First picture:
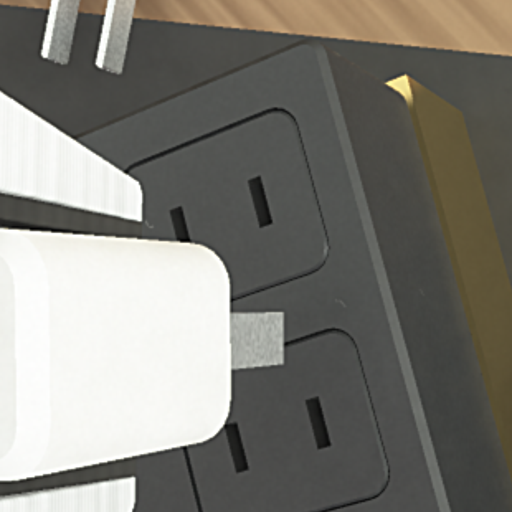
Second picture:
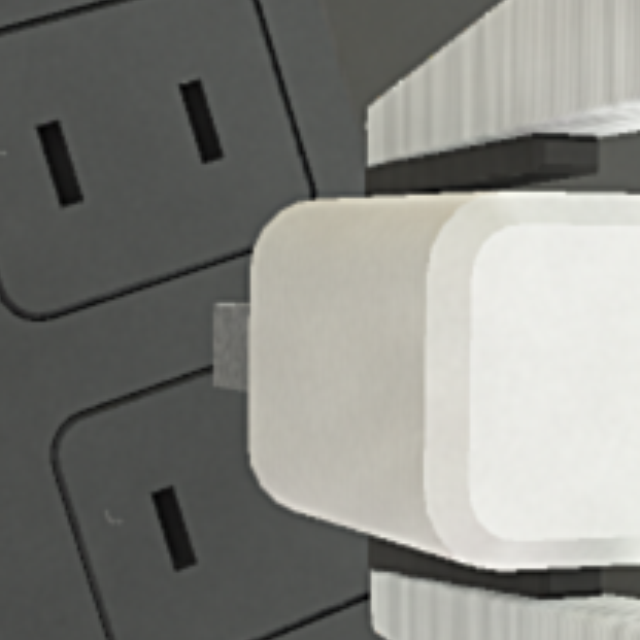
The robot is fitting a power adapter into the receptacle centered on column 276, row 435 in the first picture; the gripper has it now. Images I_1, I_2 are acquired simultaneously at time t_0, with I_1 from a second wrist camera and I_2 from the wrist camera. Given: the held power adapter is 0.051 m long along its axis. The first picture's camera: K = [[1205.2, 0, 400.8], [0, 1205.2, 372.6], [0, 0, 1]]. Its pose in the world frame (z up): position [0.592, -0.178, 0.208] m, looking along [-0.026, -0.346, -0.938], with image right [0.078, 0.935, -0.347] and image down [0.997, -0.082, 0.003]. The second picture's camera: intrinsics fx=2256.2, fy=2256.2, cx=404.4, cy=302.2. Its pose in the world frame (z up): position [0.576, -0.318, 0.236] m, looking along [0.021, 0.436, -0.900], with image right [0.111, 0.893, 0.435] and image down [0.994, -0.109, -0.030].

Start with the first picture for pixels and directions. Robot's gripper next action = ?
Tilt the power adapter's back end 3.0° up in the image and 2.5° toward the camera, pivoting on its tip. Twist it 17.8° counterclockwise, as seen from its back end. Move the power adapter 12.9 mm down in the image and 0.7 mm away from the camera. Then guide it straight in.
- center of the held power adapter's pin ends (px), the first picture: (234, 337)
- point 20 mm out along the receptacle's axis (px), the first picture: (202, 443)
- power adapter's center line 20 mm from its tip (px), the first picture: (141, 342)
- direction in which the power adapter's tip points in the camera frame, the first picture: [0.39, -0.06, 0.92]
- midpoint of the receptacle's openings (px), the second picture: (243, 502)
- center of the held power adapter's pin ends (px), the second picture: (298, 344)
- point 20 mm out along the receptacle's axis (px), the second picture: (342, 515)
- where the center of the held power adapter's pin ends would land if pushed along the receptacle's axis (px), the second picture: (240, 346)
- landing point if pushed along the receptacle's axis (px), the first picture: (278, 339)
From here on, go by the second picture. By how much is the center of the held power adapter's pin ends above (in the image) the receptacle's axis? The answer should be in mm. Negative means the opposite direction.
12.9
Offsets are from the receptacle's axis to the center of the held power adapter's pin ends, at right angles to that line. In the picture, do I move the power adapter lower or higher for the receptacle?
Move it lower in the picture.
